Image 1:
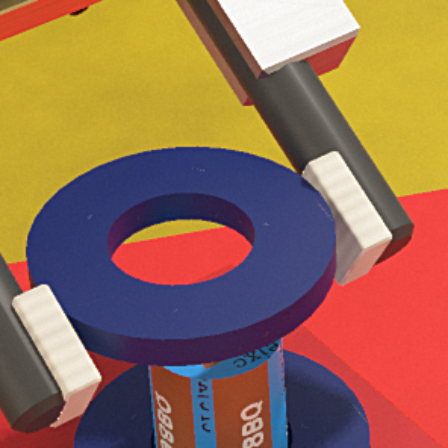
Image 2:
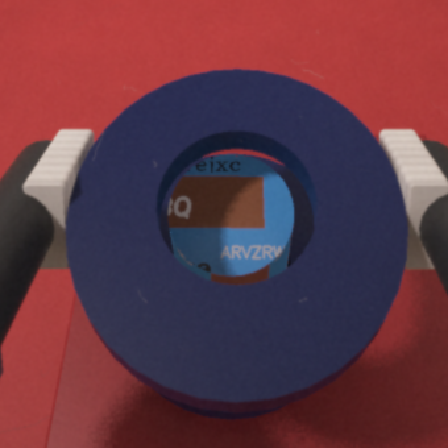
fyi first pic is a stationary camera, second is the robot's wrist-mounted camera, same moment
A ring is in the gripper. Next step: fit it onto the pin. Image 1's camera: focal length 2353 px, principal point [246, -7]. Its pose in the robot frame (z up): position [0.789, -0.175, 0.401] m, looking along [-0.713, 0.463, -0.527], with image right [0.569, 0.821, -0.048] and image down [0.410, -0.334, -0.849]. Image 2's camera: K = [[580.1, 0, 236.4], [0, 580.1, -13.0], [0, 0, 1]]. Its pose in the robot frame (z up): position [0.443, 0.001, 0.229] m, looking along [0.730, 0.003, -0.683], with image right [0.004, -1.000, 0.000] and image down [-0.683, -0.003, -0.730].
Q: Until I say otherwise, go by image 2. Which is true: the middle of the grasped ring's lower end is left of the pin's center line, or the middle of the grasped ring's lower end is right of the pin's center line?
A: right

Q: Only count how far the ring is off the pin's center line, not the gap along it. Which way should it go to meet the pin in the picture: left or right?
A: Left

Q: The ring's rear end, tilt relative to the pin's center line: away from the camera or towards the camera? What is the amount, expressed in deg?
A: away, 0.2 deg

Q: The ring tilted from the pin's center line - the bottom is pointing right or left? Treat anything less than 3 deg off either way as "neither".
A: neither

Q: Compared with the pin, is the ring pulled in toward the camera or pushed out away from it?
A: Pulled in

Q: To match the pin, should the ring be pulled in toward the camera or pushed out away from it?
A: Pushed out

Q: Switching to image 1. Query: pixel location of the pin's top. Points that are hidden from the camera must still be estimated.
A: [213, 333]

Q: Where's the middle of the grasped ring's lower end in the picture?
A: [182, 265]

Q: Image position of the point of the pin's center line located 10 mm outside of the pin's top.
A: [210, 291]

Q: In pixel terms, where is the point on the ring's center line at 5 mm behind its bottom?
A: [181, 243]

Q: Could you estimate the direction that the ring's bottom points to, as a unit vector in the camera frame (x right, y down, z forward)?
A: [0.05, 0.85, 0.53]

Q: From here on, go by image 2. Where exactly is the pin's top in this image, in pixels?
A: [231, 210]

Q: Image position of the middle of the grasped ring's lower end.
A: [236, 217]

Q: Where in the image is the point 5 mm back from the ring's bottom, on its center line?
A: [236, 204]

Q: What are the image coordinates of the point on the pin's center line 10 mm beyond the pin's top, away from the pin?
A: [230, 185]

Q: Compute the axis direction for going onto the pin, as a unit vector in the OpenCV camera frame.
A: [0.00, 0.73, 0.68]

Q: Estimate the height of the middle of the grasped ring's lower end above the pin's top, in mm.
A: 12.3 mm

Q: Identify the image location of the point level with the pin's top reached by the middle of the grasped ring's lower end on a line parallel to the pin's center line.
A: [236, 246]

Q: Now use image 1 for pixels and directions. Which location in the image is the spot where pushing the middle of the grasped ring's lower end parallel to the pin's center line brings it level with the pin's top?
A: [187, 316]
